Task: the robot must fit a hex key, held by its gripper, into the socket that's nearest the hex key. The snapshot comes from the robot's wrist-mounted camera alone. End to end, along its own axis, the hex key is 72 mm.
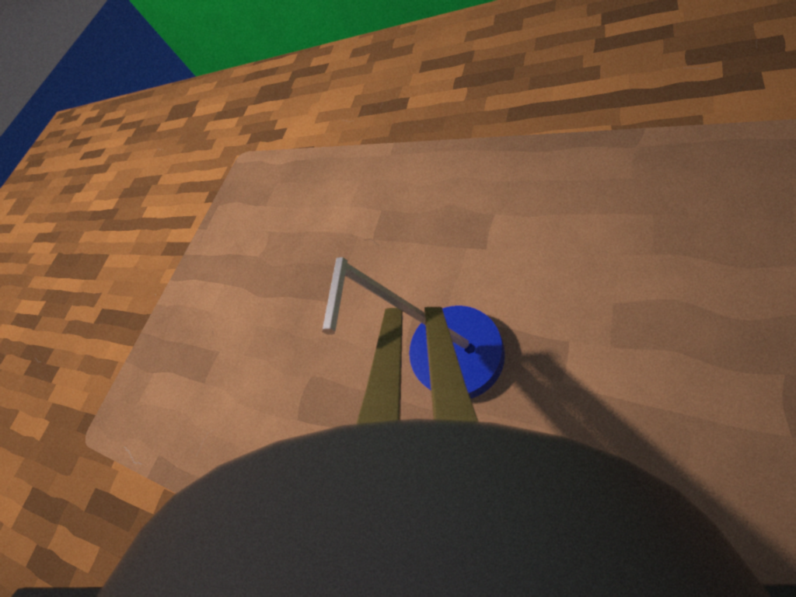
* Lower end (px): (465, 344)
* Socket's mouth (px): (469, 348)
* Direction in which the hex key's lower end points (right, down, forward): [0.69, 0.43, 0.58]
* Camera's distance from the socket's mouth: 18.3 cm
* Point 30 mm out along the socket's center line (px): (453, 322)
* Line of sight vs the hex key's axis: 42.9 deg
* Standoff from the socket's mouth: 6.9 mm
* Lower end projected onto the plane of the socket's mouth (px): (468, 349)

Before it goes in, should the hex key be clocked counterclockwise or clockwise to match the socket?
clockwise

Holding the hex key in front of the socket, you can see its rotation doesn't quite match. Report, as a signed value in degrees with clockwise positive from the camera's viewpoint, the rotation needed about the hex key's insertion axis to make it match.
+16.6 degrees

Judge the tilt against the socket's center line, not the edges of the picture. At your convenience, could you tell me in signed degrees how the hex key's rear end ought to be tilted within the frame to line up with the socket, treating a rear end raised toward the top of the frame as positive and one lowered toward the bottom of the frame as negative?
-6.8°

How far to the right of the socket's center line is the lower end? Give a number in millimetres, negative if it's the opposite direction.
-0.5
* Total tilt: 23.6 deg
